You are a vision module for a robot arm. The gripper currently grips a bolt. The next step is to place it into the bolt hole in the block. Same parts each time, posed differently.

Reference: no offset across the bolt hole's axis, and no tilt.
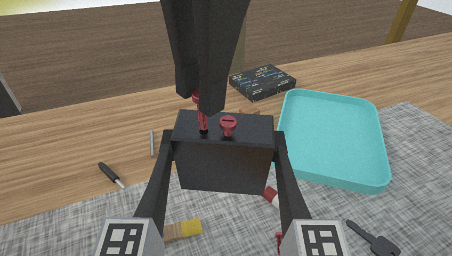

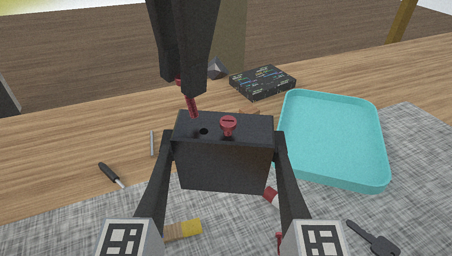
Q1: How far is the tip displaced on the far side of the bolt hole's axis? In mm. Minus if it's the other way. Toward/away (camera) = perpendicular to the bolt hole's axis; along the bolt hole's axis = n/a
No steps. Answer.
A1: 4.5
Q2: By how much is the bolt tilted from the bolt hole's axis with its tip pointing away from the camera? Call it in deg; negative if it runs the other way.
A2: -12
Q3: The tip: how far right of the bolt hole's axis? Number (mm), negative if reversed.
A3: -3.5
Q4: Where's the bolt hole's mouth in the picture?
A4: (203, 131)
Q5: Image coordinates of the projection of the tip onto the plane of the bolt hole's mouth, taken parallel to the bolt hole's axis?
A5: (195, 124)

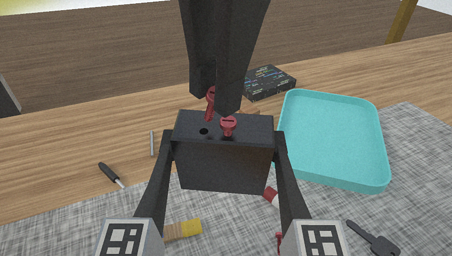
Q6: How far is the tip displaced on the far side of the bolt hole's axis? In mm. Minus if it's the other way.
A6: 1.8
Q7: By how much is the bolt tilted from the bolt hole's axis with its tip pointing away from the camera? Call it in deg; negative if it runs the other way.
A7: 17
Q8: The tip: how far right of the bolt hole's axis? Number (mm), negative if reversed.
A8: 2.3
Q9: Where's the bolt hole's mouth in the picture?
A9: (203, 131)
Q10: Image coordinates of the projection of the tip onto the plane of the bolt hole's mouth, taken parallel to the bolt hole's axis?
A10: (208, 128)

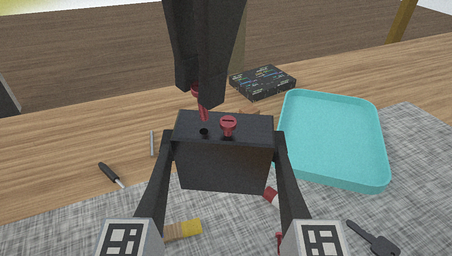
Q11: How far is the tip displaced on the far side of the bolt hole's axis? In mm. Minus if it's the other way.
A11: 3.2
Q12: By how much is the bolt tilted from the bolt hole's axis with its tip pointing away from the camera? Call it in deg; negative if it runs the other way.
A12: 6
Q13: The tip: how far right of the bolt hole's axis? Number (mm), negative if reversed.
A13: 0.8
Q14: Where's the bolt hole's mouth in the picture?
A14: (203, 131)
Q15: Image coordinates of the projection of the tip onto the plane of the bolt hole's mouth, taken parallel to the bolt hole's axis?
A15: (205, 126)
